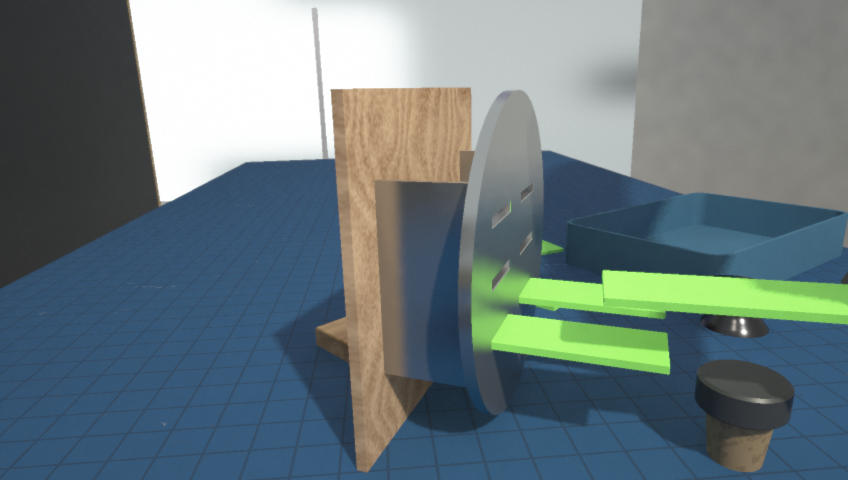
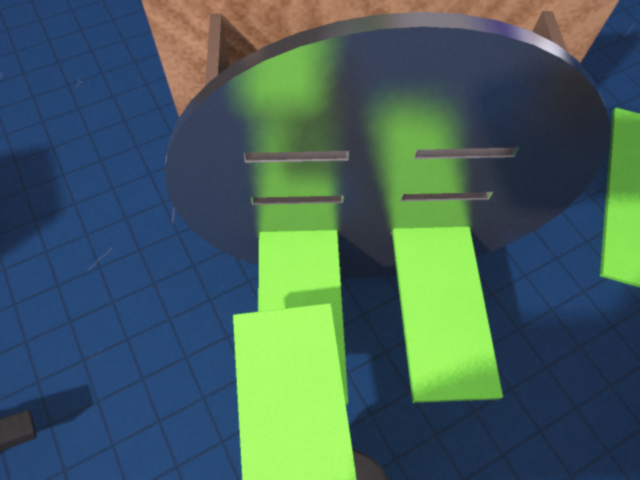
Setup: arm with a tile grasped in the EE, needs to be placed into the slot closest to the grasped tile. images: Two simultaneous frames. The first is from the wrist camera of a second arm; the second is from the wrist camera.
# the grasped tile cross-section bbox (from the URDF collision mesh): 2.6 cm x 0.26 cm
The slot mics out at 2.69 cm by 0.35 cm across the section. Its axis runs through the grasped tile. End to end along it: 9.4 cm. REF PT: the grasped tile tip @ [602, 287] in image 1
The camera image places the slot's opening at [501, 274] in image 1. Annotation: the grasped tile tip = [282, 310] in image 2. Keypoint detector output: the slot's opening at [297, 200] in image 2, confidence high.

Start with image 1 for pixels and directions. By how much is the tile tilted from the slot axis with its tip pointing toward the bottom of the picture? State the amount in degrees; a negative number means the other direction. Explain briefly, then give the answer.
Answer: Tip at [602, 287]
50 mm back along its center line: [777, 298]
If it were straight, that would be at [781, 303]
The difference has a component of 4.9 px toward the top of the picture
At about 3.37 px/mm, that's 4.9 / 3.37 = 1.5 mm
Its rear end leans asin(1.5 / 50) = 2° that way, so its tip points toward the bottom of the picture
Answer: +2

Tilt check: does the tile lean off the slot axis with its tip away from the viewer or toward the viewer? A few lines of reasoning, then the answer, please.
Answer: If it were straight, the tile would be seen about 87° from end-on
It's seen about 92° from end-on
Its rear end leans 92 - 87 = 5° away from the viewer, so its tip points toward the viewer
Answer: Toward

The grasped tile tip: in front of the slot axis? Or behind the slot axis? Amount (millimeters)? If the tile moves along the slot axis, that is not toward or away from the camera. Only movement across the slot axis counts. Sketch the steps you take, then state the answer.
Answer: Image 1: tip at [602, 287], slot at [501, 274]
Image 2: tip at [282, 310], slot at [297, 200]
Let g be the gap along the axis, d the offset away from image 1's camera, and s the offset downward in image 1
s ≈ 1.1 mm
In image 1 it looks 32.9 mm out along the axis: 0.98 g + 0.22 d = 32.9
In image 2 it looks -4.9 mm across the axis (right is positive): 0.94 d - 0.33 s = -4.9
Solving: g = 34.7 mm, d = -4.8 mm
Answer: 4.8 mm in front
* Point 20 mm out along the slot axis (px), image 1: [558, 279]
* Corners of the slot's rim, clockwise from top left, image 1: [510, 258], [510, 267], [492, 291], [492, 281]
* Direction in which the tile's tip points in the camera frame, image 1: [-0.96, -0.05, 0.28]
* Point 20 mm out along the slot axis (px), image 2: [299, 260]
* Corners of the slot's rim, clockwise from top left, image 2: [252, 198], [342, 196], [341, 202], [253, 204]
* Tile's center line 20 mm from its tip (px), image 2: [290, 385]
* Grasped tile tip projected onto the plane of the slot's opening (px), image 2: [281, 199]
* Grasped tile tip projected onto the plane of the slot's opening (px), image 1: [498, 277]
